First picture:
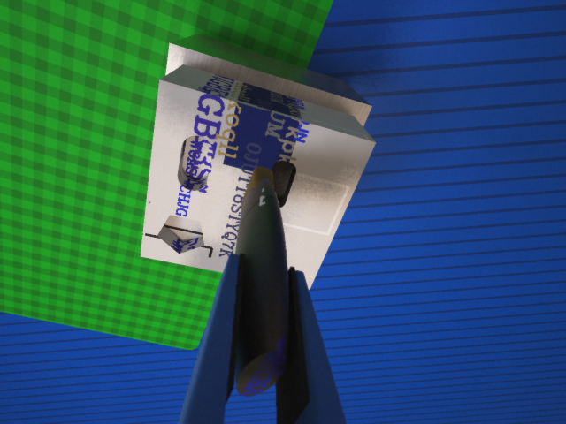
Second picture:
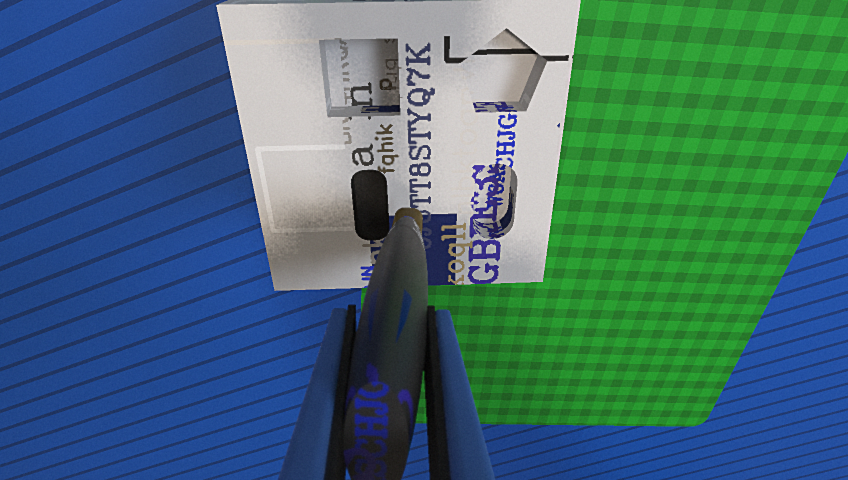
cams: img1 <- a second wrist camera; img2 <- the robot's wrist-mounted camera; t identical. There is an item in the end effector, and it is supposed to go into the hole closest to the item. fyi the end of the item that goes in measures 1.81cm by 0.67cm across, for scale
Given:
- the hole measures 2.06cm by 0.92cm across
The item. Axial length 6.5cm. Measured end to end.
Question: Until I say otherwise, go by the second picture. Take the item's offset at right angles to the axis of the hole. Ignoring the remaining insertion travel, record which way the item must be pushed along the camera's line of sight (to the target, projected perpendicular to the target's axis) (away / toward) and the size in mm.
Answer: Toward, 2 mm
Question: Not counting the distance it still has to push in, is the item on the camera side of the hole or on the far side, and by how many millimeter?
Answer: On the far side, 2 mm.
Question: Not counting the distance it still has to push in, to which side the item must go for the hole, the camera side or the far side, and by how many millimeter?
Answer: To the camera side, 2 mm.
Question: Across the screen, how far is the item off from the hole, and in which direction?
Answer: 10 mm to the right
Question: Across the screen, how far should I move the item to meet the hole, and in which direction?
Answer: 10 mm to the left
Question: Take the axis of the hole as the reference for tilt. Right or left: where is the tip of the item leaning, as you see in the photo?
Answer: right
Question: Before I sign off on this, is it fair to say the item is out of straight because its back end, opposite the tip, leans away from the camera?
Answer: No
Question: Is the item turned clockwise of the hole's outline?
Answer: Yes.
